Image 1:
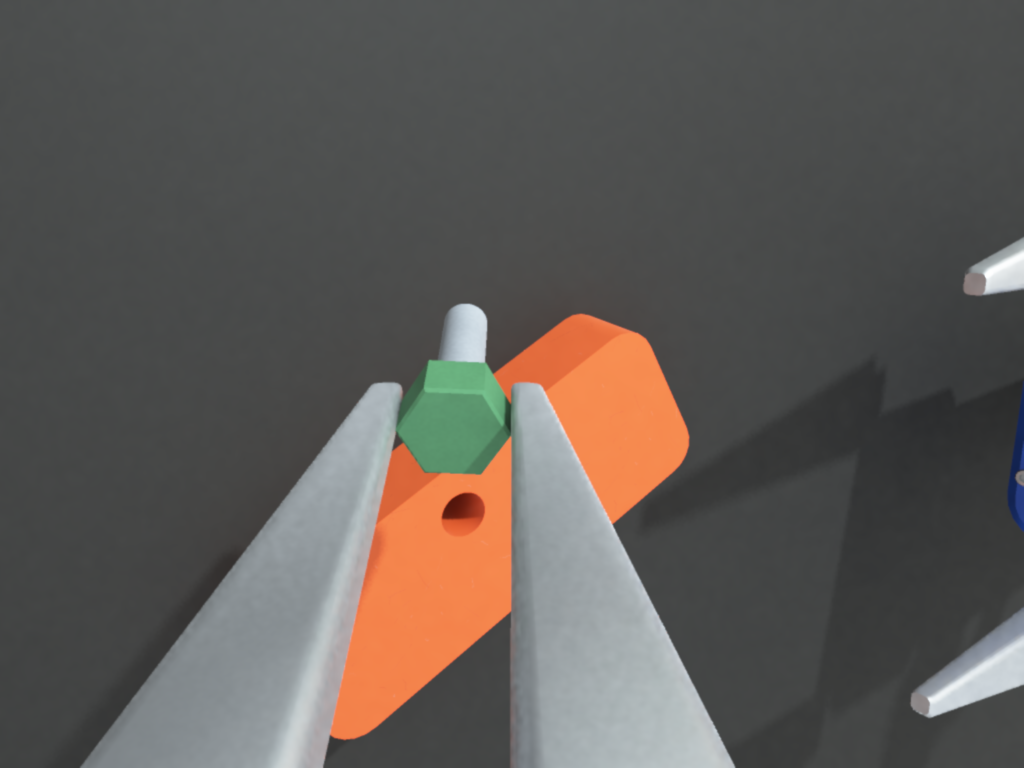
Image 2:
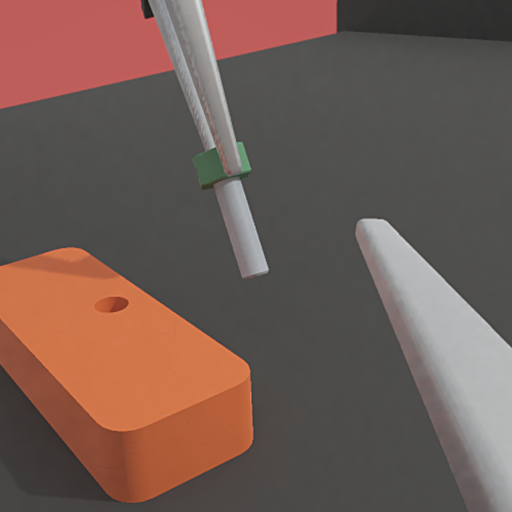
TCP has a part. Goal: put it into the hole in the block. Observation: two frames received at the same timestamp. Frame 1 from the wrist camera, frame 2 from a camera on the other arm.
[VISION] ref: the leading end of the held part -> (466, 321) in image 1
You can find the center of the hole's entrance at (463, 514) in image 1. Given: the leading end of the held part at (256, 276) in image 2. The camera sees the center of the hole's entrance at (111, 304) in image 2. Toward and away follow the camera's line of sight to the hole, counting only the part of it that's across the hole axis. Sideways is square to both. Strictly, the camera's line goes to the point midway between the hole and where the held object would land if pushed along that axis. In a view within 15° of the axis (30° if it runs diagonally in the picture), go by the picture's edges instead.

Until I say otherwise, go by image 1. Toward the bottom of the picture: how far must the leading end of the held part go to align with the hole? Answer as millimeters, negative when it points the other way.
32.5
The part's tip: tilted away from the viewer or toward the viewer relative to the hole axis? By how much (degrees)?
14° away
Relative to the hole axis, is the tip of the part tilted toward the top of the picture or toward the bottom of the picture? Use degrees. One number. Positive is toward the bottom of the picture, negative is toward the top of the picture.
-27
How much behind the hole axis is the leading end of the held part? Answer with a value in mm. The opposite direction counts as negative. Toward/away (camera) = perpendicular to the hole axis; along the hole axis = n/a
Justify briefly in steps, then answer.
Image 1: tip at (466, 321), hole at (463, 514)
Image 2: tip at (256, 276), hole at (111, 304)
Let g be the gap along the axis, d the offset away from image 1's camera, and s the offset downward in image 1
s ≈ -32.5 mm
In image 1 it looks -25.9 mm out along the axis: 0.59 g + 0.8 d + 0.12 s = -25.9
In image 2 it looks 3.0 mm out along the axis: 0.89 g - 0.31 d + 0.33 s = 3.0
Solving: g = 4.6 mm, d = -30.9 mm
Answer: -30.9
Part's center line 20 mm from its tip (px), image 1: (460, 370)
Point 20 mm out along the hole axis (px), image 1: (506, 555)
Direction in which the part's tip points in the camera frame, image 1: [0.00, -0.50, 0.87]
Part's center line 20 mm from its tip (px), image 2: (236, 214)
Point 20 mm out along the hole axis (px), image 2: (104, 244)
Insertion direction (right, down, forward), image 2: [0.08, 0.93, 0.36]
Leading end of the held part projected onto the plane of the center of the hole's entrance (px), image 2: (256, 289)
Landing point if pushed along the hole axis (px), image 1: (456, 316)
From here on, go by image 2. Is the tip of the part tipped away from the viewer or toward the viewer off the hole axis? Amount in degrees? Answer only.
28° toward
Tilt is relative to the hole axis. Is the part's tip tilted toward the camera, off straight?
Yes.
